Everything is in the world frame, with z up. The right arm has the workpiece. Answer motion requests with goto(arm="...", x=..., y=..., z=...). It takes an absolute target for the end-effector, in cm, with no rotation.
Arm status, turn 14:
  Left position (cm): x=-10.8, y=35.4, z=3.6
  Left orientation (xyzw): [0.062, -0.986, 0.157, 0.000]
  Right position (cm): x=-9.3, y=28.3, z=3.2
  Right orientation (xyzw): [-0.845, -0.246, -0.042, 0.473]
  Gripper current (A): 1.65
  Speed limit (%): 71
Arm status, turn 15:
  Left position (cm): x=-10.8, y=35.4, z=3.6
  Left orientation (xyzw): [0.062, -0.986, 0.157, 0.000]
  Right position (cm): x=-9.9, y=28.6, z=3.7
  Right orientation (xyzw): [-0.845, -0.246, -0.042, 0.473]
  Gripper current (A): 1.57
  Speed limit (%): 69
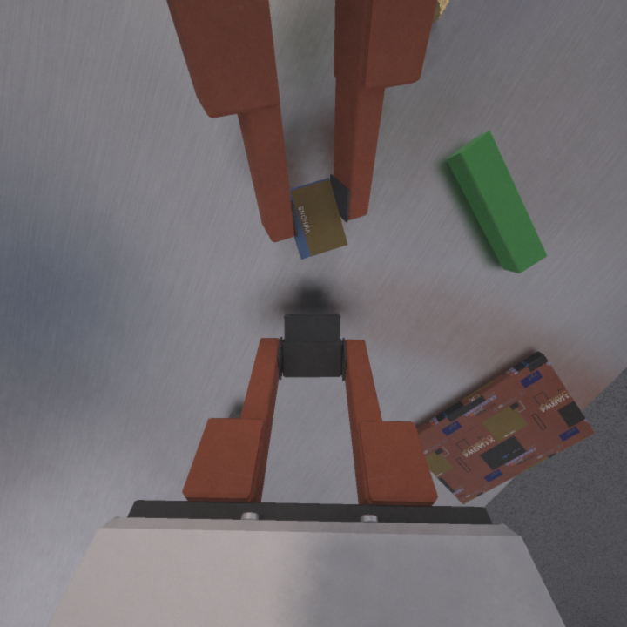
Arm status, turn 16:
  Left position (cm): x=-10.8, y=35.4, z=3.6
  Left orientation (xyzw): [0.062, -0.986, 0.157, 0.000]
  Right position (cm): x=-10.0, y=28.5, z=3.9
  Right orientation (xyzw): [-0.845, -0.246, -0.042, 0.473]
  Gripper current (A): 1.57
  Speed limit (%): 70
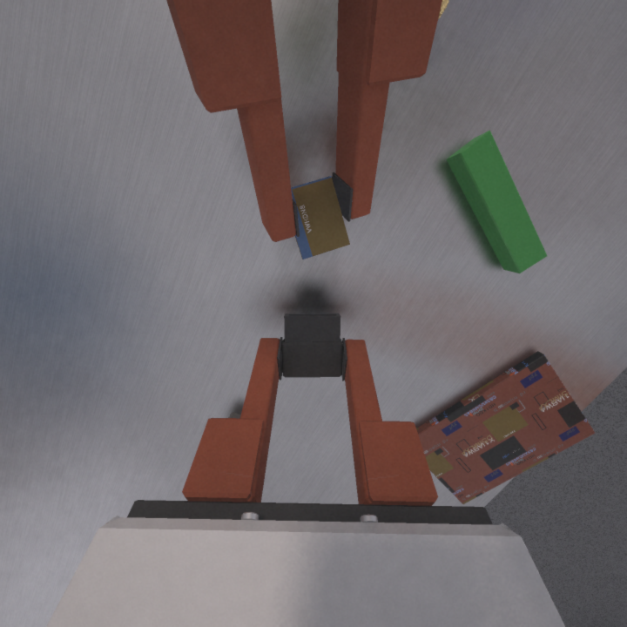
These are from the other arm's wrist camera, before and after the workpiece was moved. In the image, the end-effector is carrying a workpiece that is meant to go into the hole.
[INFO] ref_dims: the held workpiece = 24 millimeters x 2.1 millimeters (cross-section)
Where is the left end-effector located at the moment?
x=-10.8, y=35.4, z=3.6
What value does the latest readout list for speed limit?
70%
